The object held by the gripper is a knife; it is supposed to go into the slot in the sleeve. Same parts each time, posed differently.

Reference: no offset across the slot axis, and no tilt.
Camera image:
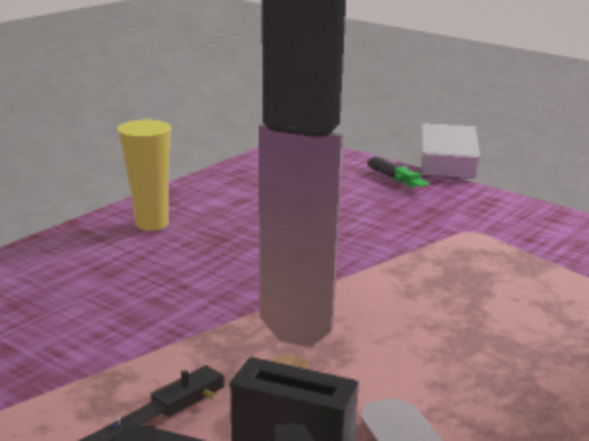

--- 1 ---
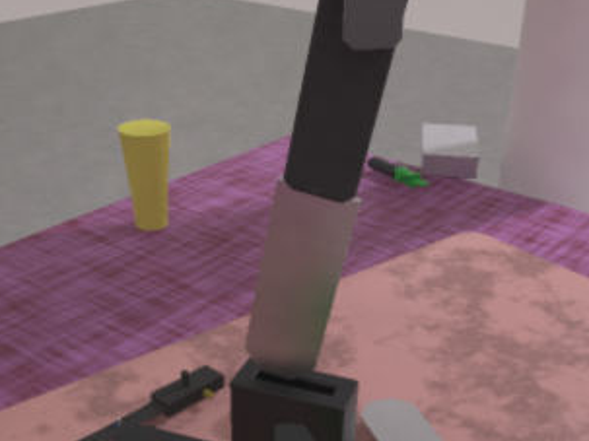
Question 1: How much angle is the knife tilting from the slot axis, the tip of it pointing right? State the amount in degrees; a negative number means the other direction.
-10

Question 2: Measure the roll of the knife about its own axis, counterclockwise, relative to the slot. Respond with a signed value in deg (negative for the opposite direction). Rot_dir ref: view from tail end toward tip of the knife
8

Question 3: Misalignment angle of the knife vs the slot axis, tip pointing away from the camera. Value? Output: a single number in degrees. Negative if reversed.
7

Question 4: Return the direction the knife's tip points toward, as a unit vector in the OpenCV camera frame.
[-0.19, 0.75, 0.63]

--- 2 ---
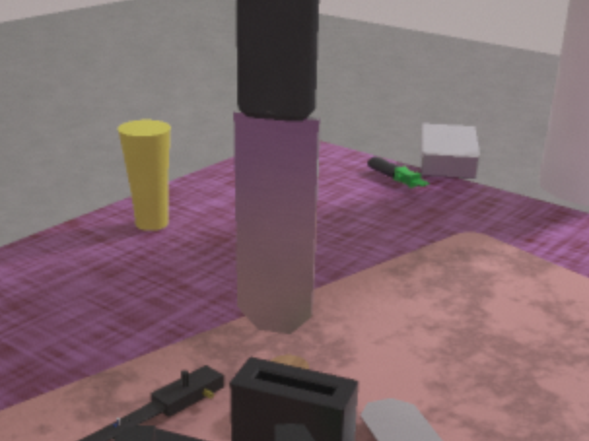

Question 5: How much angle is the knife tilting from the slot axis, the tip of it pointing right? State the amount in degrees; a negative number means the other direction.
0

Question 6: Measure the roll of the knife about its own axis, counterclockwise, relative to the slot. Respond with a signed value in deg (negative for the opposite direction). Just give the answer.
7

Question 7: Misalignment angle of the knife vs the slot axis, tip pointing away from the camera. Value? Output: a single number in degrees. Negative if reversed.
0

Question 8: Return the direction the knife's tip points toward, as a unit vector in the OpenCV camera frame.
[-0.02, 0.83, 0.55]

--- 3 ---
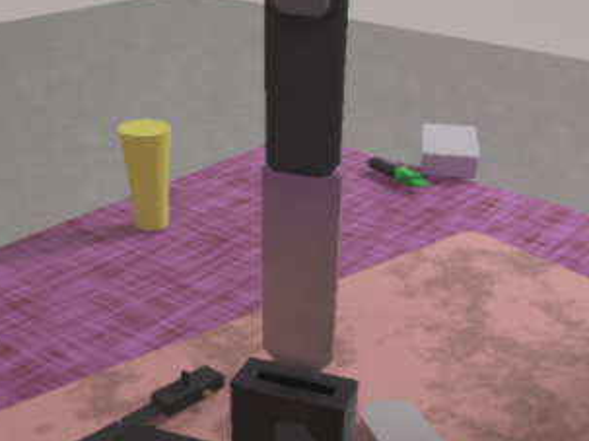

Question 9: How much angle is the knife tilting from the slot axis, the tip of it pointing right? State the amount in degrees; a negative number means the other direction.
0

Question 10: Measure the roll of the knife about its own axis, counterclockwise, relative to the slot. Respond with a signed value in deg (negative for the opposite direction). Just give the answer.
0

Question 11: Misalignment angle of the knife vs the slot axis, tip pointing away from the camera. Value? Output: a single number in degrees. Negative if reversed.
0

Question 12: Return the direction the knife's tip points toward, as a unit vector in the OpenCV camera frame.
[-0.02, 0.83, 0.55]

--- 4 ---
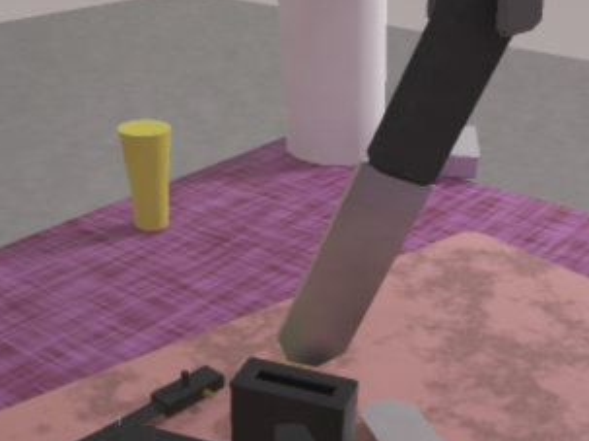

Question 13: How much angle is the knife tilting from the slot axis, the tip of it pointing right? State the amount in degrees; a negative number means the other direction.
-21

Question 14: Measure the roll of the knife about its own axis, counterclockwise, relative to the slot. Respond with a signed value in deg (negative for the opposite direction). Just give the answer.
35

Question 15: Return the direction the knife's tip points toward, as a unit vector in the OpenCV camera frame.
[-0.38, 0.77, 0.51]

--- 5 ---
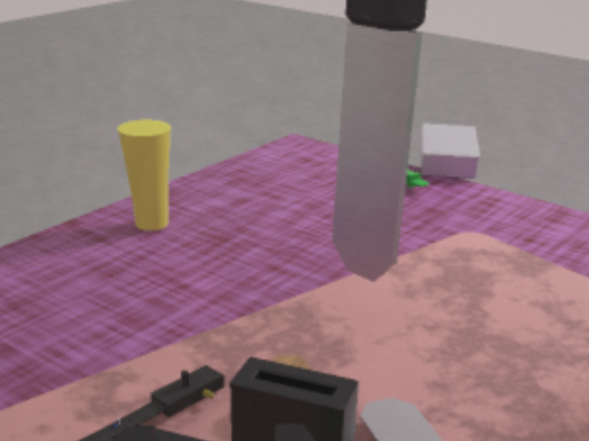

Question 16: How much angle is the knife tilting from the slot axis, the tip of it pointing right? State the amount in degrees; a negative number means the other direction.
-1

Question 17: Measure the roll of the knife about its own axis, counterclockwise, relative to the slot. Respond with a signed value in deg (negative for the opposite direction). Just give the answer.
-27

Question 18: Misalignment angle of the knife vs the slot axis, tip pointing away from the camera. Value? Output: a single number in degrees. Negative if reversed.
-4

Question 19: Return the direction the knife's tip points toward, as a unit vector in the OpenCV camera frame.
[-0.04, 0.87, 0.49]

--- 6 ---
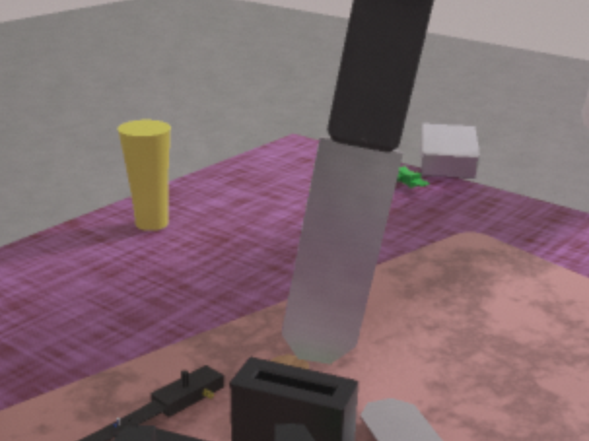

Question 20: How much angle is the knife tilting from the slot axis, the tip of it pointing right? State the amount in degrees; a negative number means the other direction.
-9

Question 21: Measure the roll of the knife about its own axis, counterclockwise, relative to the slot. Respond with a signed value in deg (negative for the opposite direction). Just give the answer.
20

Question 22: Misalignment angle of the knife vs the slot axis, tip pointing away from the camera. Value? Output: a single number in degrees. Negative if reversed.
-8

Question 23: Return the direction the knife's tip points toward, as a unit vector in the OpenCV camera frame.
[-0.18, 0.88, 0.43]

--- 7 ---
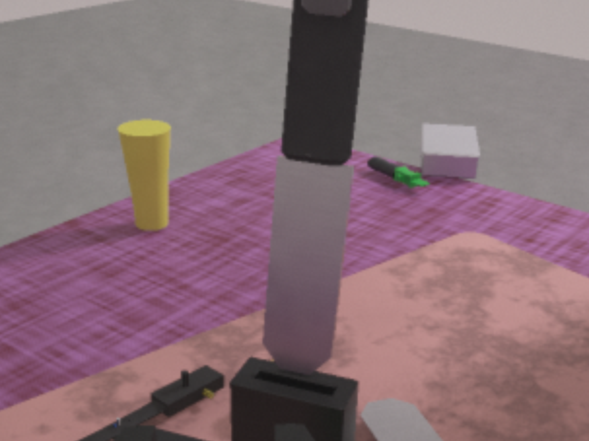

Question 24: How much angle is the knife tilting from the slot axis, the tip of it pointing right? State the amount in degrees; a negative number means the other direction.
-4

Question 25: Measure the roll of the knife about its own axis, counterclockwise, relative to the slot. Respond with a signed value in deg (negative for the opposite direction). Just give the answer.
0

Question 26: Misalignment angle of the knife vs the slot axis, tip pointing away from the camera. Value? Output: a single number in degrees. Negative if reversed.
-11

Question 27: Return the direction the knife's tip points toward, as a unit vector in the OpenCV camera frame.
[-0.09, 0.92, 0.38]
